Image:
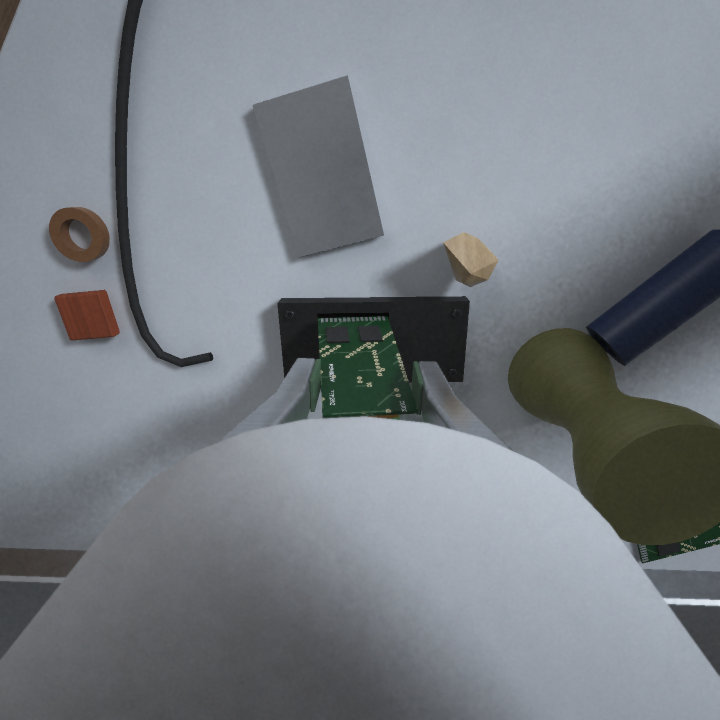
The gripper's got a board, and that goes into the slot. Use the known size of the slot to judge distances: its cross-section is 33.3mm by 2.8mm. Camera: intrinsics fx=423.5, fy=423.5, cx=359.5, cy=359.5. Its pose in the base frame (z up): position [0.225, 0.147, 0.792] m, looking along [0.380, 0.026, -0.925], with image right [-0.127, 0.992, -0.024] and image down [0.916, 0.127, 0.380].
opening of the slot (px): (352, 316)
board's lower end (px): (352, 318)
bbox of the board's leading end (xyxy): [317, 316, 387, 321]
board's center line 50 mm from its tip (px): (365, 386)
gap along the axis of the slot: 2 mm
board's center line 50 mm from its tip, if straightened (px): (347, 360)
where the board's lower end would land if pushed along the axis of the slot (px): (353, 317)
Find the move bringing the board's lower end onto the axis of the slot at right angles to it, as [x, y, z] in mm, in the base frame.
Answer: [-0.5, -0.1, 0.0]
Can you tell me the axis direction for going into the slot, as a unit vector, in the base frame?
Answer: [0.00, 0.00, -1.00]
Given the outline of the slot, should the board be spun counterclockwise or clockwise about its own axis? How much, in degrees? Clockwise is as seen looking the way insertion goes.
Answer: counterclockwise, 2°
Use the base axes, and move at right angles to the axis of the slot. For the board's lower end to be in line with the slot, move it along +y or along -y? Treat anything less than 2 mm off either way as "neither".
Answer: neither
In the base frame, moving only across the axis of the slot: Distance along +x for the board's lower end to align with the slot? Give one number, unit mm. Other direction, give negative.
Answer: 0
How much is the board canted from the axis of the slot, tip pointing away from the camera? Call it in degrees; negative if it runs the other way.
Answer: -12
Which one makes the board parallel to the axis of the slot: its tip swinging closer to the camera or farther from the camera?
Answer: farther
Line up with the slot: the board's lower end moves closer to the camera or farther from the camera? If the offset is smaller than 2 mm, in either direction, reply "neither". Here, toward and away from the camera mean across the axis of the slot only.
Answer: neither
